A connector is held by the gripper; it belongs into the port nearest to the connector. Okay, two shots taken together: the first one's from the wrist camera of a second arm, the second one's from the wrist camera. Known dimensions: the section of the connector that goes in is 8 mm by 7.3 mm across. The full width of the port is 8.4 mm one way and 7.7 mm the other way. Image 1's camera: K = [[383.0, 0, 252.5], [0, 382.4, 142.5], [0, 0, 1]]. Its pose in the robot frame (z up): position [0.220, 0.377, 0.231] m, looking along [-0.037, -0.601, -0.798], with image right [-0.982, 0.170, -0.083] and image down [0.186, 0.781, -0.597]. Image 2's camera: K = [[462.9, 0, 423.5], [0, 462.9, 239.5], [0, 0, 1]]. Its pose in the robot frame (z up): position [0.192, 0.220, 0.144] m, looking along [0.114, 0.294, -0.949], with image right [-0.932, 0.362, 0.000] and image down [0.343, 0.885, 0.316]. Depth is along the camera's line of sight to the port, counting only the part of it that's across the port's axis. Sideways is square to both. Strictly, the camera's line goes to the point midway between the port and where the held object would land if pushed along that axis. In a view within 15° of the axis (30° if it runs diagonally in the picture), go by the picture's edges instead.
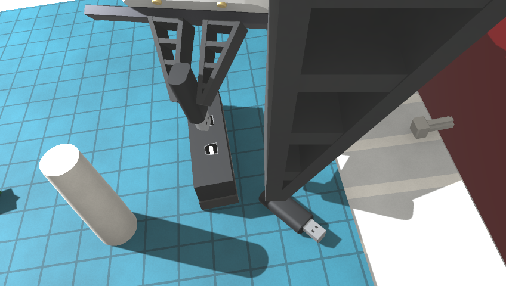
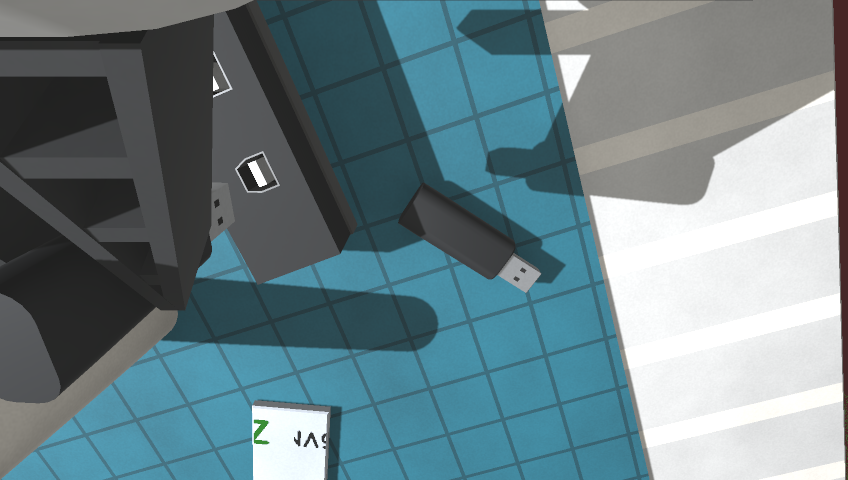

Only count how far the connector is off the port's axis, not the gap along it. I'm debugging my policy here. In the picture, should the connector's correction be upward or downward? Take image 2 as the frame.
Upward
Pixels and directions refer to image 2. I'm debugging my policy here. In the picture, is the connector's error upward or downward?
Downward
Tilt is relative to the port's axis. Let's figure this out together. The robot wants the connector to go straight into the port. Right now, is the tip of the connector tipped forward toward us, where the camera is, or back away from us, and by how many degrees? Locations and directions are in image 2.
Forward toward us, 6 degrees.
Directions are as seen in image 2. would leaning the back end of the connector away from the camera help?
no
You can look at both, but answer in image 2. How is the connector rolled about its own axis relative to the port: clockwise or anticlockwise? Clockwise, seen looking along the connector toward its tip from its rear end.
clockwise
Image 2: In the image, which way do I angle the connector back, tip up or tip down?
Tip down
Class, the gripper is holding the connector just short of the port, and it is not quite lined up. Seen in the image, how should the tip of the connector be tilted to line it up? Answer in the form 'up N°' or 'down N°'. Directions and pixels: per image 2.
down 4°
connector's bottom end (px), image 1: [204, 125]
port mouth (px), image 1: [211, 149]
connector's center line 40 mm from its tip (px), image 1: [183, 82]
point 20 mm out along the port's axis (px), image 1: [205, 130]
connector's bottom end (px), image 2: [214, 201]
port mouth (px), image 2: [256, 174]
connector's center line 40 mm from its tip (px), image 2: [54, 314]
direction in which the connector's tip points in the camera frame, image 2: [0.06, -0.41, 0.91]
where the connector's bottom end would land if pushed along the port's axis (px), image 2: [258, 177]
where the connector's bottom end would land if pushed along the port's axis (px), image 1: [211, 150]
